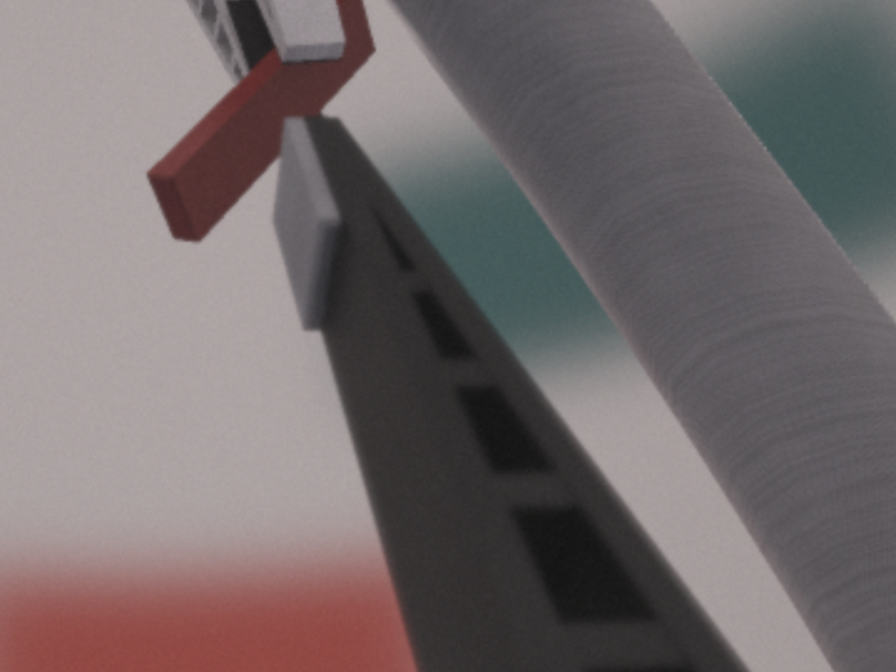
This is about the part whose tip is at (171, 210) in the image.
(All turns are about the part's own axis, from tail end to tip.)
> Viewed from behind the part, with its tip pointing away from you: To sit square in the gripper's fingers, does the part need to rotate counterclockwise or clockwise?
counterclockwise
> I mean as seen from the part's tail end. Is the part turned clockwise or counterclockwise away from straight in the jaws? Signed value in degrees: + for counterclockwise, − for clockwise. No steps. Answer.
-31
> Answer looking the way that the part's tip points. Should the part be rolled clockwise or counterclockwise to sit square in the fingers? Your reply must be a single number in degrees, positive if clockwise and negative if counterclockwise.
-31
